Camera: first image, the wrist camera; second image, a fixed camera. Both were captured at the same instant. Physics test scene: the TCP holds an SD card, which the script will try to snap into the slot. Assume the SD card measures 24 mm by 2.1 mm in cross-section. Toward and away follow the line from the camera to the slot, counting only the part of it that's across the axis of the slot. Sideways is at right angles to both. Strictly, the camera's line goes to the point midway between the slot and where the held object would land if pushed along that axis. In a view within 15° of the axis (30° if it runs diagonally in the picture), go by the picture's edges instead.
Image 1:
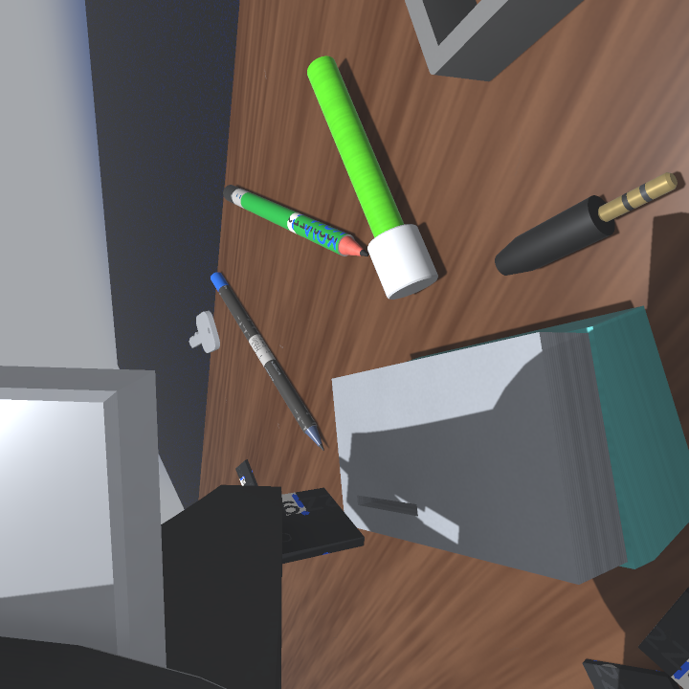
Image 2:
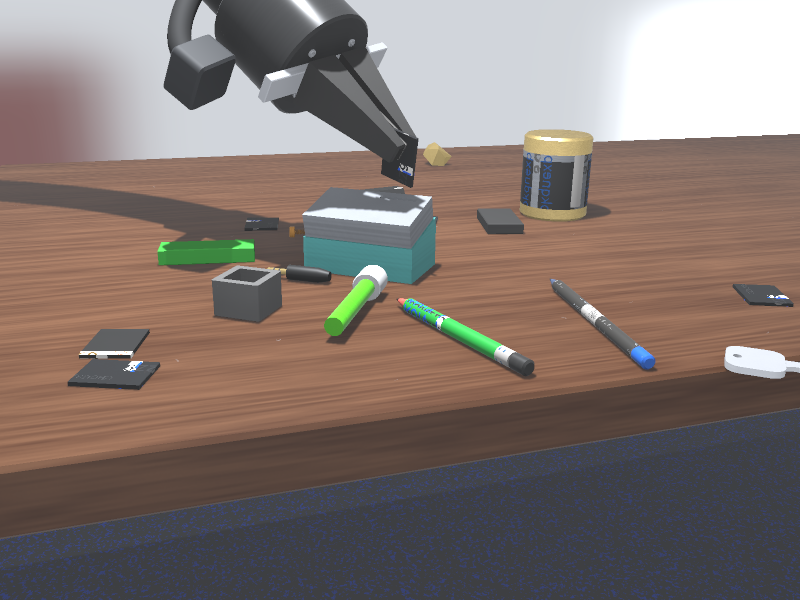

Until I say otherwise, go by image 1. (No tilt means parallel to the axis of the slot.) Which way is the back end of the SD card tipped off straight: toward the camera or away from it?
The back end is tipped away from the camera.
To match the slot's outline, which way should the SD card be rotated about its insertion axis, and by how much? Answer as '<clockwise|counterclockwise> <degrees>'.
counterclockwise 19.2
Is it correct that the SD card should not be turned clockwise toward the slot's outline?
Yes
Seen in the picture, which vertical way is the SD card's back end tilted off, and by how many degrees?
Up, 1.8°
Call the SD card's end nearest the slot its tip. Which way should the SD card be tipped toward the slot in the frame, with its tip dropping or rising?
rising
